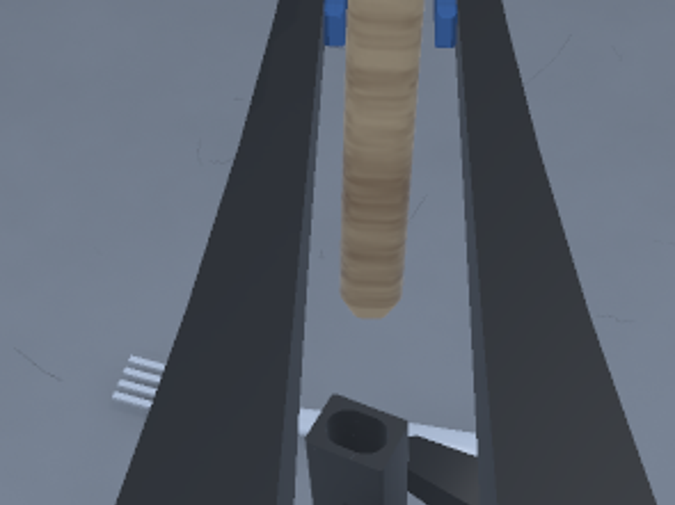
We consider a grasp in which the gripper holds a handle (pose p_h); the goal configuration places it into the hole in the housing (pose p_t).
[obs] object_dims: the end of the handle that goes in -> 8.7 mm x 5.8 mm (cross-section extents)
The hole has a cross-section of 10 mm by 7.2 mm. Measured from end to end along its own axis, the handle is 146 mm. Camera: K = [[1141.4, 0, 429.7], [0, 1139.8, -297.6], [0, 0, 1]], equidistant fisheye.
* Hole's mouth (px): [357, 431]
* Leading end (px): [370, 309]
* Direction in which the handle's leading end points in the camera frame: [-0.06, 0.94, 0.33]
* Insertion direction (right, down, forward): [-0.02, 0.92, 0.40]
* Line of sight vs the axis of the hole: 30°
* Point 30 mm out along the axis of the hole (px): [352, 326]
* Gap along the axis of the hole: 27.9 mm
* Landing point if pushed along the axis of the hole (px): [372, 408]
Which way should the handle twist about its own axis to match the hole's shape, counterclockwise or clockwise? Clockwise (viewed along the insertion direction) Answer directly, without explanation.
Clockwise
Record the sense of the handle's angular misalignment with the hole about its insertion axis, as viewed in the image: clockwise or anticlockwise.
anticlockwise
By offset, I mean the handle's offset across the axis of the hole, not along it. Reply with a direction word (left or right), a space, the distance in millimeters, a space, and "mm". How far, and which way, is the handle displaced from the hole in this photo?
right 2.5 mm
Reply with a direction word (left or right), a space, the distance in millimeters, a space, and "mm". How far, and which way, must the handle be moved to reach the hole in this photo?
left 2.5 mm
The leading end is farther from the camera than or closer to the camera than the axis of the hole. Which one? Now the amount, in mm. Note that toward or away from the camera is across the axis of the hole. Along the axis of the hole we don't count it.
Farther, 4.4 mm
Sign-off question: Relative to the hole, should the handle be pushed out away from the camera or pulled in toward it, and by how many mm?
In toward the camera, 4.4 mm
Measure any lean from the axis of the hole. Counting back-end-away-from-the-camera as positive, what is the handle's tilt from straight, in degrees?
4 degrees
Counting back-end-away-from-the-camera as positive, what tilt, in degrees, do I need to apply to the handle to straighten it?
-4 degrees
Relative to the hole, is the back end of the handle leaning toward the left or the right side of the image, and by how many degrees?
Toward the right side, 2 degrees
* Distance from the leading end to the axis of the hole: 5.0 mm
